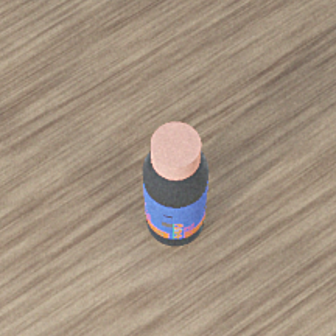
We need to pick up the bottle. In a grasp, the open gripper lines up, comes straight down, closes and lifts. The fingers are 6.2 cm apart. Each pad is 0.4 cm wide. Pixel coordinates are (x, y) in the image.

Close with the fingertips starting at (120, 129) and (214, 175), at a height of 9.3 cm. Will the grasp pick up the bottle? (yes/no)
yes
